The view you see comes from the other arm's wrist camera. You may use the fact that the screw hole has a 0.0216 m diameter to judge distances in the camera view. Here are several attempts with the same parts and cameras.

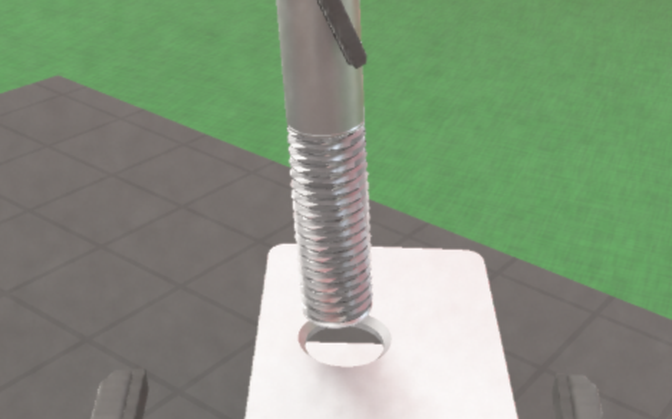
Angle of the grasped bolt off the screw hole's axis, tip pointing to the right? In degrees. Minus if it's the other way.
5
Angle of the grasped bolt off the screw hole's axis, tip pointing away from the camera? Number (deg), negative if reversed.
2
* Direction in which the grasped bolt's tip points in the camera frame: [0.01, 0.89, 0.46]

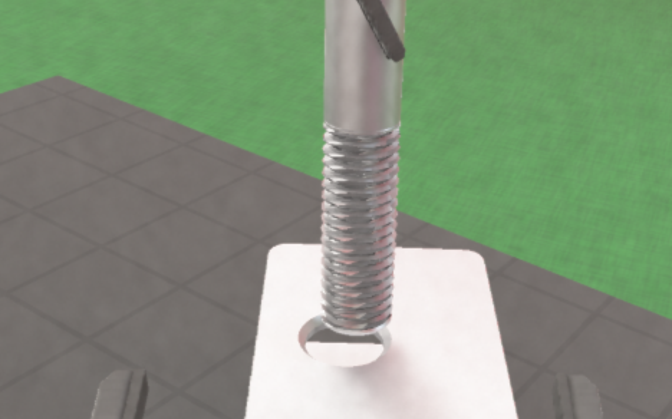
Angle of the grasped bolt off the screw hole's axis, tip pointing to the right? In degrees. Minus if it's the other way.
2
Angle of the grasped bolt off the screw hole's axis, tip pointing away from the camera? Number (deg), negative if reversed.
-3
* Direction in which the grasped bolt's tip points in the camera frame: [-0.05, 0.93, 0.37]

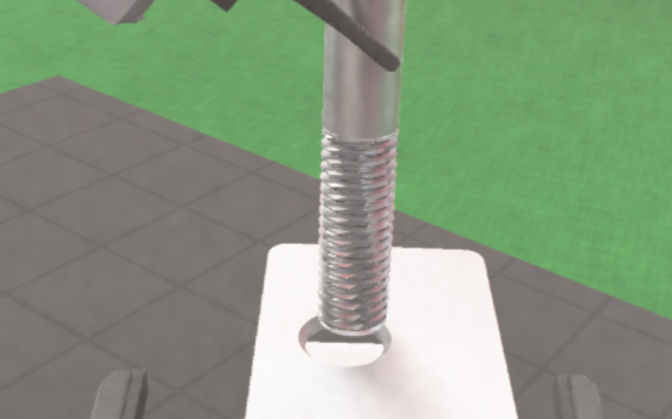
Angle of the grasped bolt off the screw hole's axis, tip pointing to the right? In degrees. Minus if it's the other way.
1
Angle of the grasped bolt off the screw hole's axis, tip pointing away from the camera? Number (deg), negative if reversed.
-2
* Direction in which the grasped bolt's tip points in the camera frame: [-0.07, 0.91, 0.40]

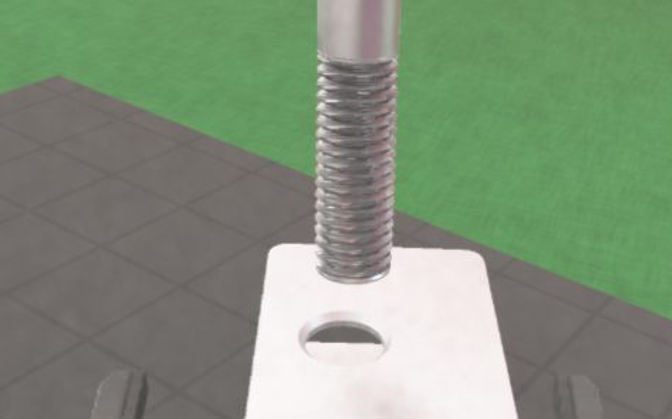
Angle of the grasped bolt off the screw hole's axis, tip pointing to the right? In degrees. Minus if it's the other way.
2
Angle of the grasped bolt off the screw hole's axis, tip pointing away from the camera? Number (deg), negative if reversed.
-5
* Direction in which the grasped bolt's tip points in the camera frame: [-0.05, 0.94, 0.34]

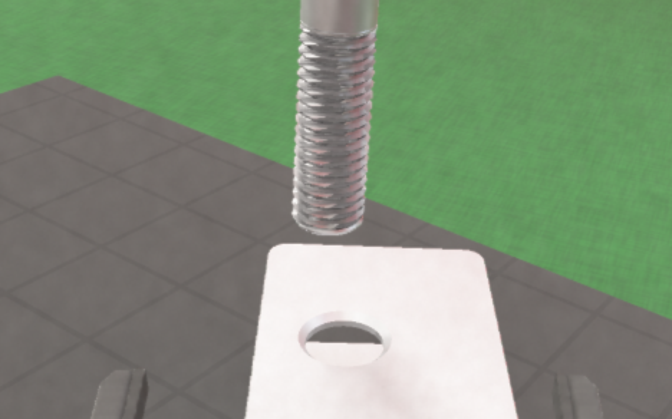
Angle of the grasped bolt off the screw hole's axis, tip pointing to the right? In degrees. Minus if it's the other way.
0
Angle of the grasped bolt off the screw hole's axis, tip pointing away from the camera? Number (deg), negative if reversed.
1
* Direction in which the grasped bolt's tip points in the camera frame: [-0.09, 0.89, 0.44]

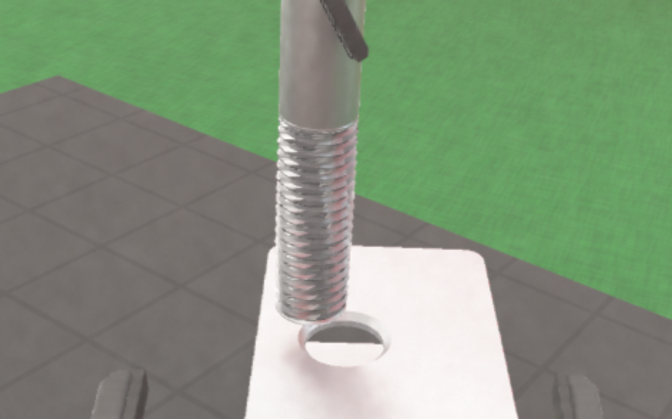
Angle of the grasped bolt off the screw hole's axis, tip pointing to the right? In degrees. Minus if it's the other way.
0
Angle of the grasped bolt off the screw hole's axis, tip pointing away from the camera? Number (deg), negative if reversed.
3
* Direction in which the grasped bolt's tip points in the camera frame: [-0.09, 0.88, 0.46]

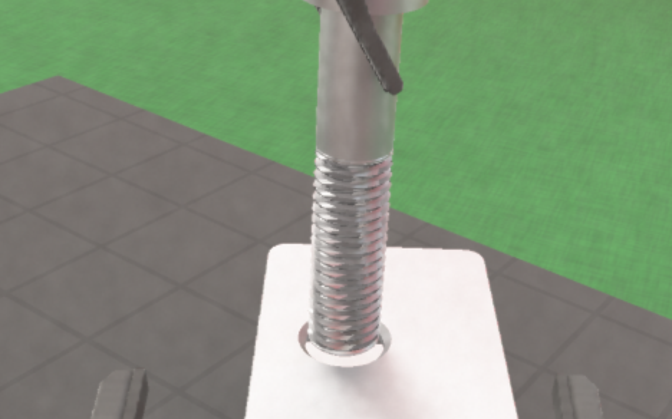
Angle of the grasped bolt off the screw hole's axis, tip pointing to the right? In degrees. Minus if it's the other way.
0
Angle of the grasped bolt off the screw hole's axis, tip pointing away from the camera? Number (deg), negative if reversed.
0
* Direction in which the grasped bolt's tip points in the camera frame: [-0.08, 0.90, 0.42]

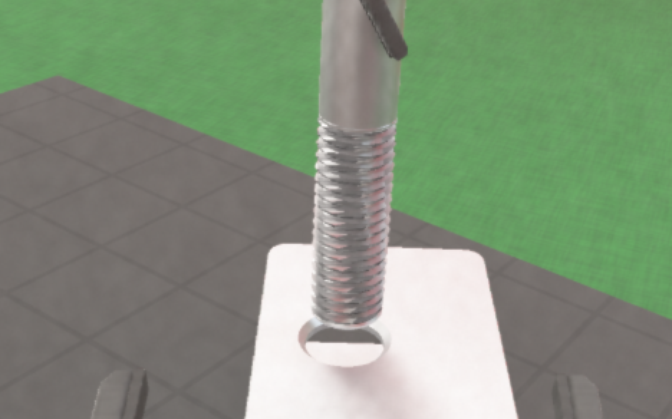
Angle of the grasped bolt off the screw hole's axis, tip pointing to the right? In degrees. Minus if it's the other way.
0
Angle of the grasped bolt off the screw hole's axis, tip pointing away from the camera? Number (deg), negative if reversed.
0
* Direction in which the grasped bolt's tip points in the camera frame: [-0.08, 0.90, 0.42]
